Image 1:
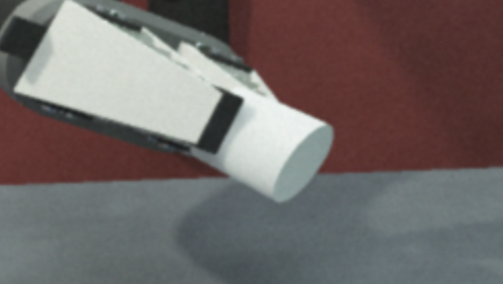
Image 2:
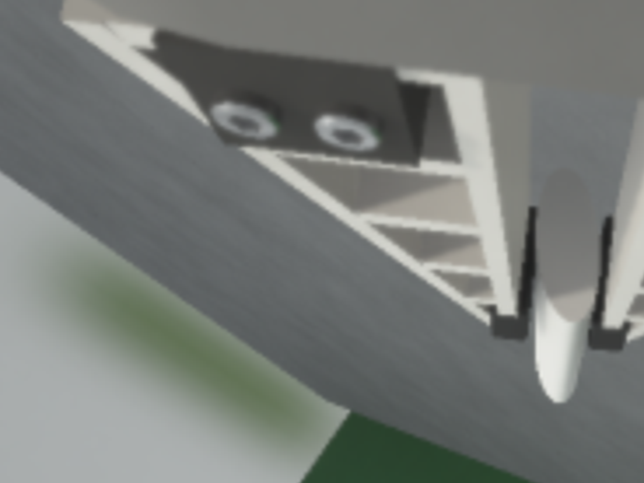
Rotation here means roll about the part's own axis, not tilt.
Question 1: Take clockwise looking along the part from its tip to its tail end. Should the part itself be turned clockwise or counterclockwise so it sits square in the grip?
Counterclockwise
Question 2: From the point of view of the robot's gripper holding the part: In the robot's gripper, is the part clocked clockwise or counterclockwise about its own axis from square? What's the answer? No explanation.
Counterclockwise
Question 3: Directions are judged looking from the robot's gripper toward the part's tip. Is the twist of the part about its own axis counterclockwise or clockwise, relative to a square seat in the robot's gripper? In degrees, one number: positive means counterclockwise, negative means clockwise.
10
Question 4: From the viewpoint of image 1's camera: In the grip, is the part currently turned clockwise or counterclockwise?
Clockwise
